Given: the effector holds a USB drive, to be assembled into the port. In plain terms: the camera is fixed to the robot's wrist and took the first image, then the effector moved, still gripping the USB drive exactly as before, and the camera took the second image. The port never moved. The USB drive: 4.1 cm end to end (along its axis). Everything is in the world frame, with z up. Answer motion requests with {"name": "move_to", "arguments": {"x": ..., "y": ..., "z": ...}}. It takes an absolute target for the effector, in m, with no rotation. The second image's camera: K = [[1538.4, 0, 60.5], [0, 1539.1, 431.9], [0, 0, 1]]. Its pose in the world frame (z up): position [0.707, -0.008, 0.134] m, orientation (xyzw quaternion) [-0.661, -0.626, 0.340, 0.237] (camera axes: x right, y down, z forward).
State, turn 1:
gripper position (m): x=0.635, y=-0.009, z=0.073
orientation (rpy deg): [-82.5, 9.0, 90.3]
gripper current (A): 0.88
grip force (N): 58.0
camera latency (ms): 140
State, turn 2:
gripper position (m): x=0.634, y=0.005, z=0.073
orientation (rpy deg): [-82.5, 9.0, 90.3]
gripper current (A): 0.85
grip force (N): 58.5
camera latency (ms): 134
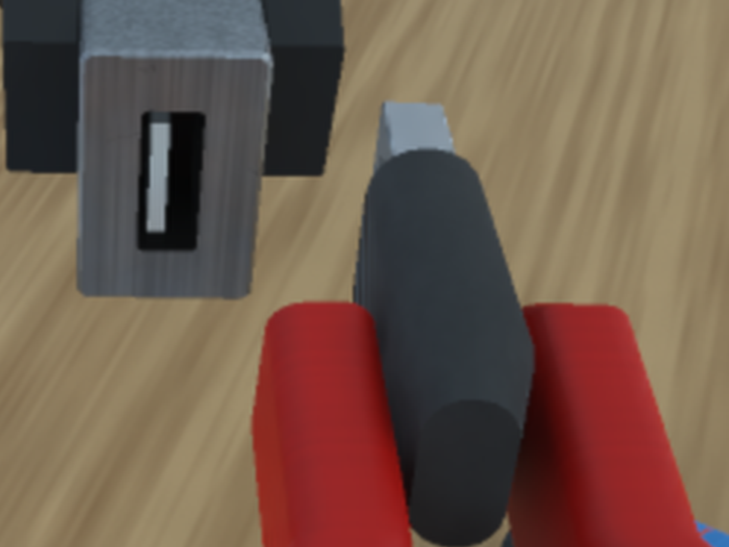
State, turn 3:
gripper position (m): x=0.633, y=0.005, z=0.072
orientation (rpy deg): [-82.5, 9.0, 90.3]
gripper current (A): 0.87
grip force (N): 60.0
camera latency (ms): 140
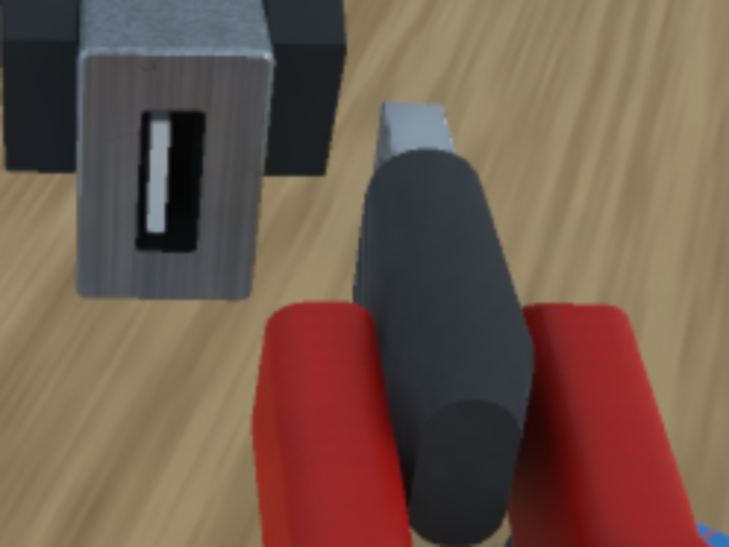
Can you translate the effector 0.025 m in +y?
{"name": "move_to", "arguments": {"x": 0.633, "y": 0.030, "z": 0.072}}
